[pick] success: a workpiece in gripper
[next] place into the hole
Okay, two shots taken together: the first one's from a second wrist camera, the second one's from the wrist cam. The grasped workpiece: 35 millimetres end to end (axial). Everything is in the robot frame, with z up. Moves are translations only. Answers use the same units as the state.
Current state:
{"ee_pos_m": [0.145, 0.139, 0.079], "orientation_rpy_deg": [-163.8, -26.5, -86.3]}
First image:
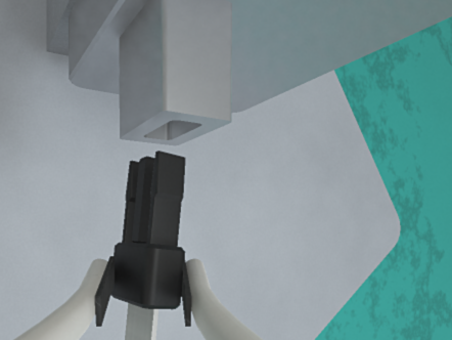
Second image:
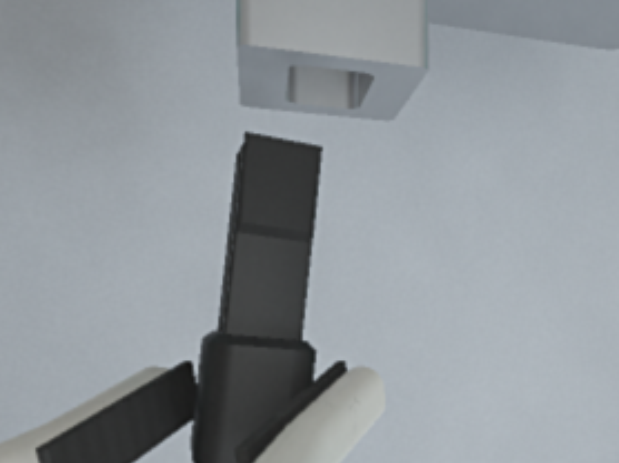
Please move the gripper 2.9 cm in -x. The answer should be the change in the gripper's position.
[-0.029, 0.000, 0.000]
